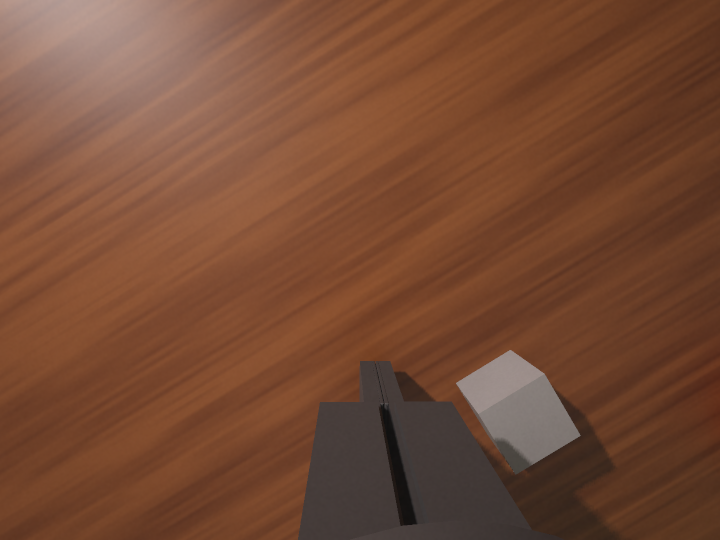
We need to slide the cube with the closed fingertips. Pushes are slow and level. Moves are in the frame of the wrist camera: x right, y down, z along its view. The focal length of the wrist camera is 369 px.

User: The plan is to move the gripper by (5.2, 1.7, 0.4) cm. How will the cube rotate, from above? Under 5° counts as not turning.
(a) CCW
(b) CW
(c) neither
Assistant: a

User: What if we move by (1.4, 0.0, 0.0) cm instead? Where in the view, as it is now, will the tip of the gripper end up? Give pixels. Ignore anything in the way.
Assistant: (415, 389)

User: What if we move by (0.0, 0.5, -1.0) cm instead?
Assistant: (375, 415)

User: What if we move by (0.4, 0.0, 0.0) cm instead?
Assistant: (385, 389)

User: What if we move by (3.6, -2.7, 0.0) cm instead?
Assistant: (477, 312)
